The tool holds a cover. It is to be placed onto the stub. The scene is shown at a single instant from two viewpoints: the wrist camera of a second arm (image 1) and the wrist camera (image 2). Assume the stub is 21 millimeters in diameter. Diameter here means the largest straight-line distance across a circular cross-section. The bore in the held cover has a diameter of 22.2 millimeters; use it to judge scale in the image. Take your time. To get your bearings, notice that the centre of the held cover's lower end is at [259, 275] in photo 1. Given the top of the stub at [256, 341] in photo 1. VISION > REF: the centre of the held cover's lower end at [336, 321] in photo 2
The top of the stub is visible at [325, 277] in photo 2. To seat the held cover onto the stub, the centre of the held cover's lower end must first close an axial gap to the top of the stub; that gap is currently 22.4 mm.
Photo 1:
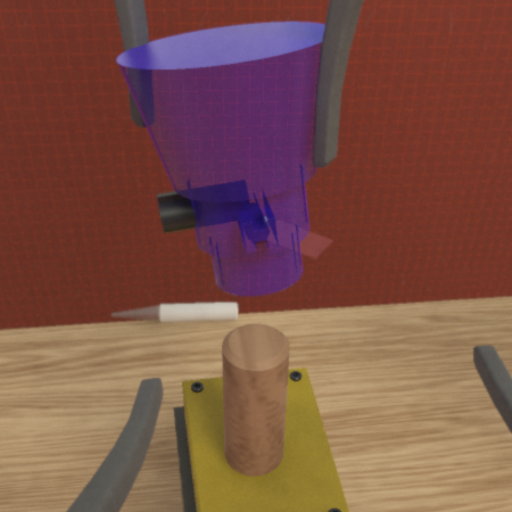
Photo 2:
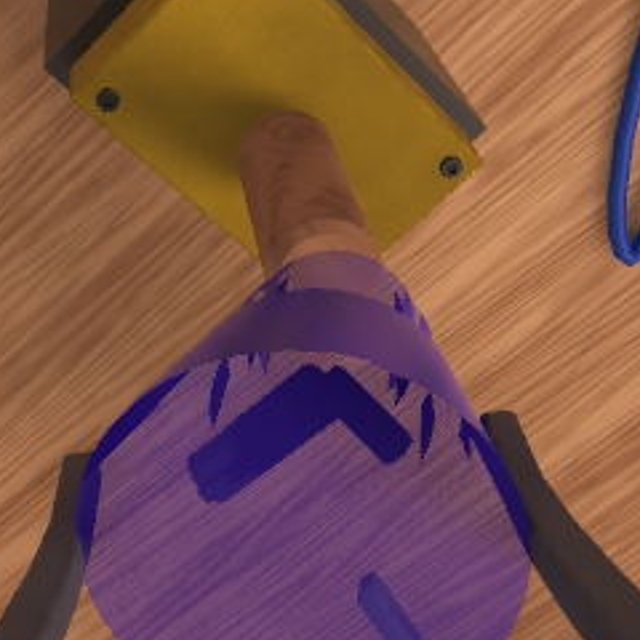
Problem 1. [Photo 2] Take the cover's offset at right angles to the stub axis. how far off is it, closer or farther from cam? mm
closer, 4 mm
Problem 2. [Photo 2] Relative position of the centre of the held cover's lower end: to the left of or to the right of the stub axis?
left
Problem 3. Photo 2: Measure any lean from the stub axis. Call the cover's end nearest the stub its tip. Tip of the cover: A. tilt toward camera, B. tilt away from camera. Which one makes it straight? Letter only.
A
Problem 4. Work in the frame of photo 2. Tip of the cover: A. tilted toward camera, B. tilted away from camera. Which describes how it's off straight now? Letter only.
B
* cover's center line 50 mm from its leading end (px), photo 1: [234, 102]
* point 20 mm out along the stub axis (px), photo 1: [256, 291]
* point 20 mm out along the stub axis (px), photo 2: [344, 334]
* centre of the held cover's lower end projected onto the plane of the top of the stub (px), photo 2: [315, 257]
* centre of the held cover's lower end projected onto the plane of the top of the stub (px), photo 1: [258, 332]
